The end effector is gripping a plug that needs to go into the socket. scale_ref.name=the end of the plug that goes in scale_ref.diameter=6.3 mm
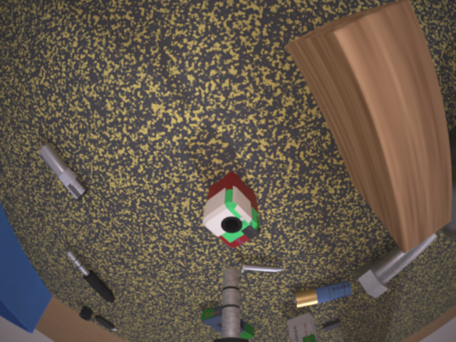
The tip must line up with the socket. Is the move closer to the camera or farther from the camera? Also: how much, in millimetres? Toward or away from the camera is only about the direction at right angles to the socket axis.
closer, 3 mm

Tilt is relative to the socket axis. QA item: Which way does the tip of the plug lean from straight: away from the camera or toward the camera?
The tip leans 9° toward the camera.
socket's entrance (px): (231,224)
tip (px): (230,270)
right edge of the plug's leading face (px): (236,270)
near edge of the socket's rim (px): (231,219)
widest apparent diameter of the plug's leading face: 11 px
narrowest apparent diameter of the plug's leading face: 6 px
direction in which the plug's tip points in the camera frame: [0.00, -0.57, 0.82]
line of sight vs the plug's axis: 59°
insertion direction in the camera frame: [0.03, -0.44, 0.90]
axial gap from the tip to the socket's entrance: 26 mm
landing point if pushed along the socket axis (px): (231,229)
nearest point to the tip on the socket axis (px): (230,266)
